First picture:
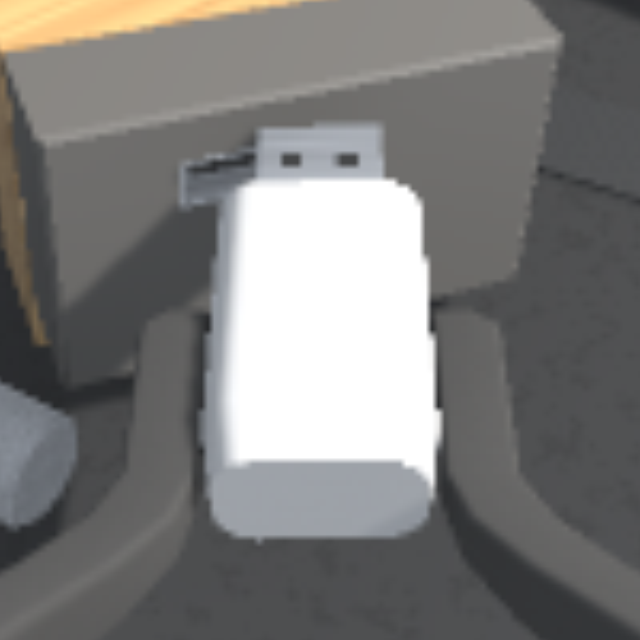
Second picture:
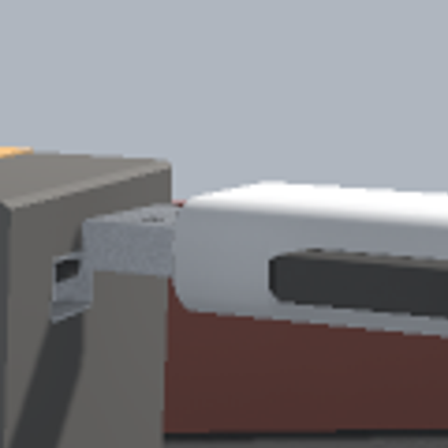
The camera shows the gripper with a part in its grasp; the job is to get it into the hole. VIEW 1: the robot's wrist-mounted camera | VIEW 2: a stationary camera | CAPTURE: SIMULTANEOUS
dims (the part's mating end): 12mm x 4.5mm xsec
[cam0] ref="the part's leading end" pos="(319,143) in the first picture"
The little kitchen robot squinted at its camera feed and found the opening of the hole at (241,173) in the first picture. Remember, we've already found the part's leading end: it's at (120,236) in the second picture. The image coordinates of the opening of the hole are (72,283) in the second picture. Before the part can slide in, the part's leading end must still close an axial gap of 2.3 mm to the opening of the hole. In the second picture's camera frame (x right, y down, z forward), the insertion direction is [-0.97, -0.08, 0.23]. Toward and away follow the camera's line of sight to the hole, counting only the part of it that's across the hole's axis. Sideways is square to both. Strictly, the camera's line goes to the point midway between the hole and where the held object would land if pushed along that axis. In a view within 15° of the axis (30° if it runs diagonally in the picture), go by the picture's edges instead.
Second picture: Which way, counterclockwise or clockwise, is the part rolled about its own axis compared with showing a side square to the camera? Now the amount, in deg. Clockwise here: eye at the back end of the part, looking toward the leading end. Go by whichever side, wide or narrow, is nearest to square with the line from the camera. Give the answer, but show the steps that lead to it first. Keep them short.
Across its leading end, its midline runs from (120,211) to (121,260)
Square to the camera, that would run from (122,211) to (119,260)
So it's rolled about 10° counterclockwise
Answer: 10° counterclockwise
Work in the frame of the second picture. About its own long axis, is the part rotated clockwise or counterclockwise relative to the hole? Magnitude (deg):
4° counterclockwise
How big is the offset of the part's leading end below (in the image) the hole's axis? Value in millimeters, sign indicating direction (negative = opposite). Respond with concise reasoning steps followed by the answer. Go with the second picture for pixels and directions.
Leading end at (120,236), hole at (72,283)
Gap along the axis ≈ 2.3 mm
Pushed straight in, it lands at (96,234)
Its miss has a component of 50.6 px up in the image
Scale that way ≈ 11.07 px/mm
Offset = 50.6 / 11.07 = 4.6 mm
Answer: -4.6
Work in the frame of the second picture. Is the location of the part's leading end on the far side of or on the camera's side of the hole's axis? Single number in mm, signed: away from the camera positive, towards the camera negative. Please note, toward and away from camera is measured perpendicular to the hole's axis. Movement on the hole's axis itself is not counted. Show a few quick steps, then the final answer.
The second picture: leading end at (120,236), hole at (72,283)
The first picture: leading end at (319,143), hole at (241,173)
Let g be the gap along the axis, d the offset away from the second picture's camera, and s the offset downward in the second picture
s ≈ -4.6 mm
In the second picture it looks 4.2 mm out along the axis: 0.96 g + 0.28 d = 4.2
In the first picture it looks 8.3 mm across the axis (right is positive): 0.88 d - 0.48 s = 8.3
Solving: g = 2.4 mm, d = 6.9 mm
Answer: 6.9
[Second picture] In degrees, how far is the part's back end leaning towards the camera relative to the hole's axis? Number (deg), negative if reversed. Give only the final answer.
22
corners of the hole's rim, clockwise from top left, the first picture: (181,166), (299,142), (297,179), (182,204)
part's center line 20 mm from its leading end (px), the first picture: (319,278)
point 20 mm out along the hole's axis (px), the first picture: (313,305)
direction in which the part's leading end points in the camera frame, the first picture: [0.00, -0.66, 0.75]
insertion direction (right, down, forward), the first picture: [-0.37, -0.64, 0.67]
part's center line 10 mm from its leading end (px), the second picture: (209,243)
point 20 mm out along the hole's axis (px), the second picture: (288,298)
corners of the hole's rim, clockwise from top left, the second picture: (53,263), (92,250), (90,303), (52,318)
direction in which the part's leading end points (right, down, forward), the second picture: [-0.81, -0.12, 0.57]
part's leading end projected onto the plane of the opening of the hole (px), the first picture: (311,129)
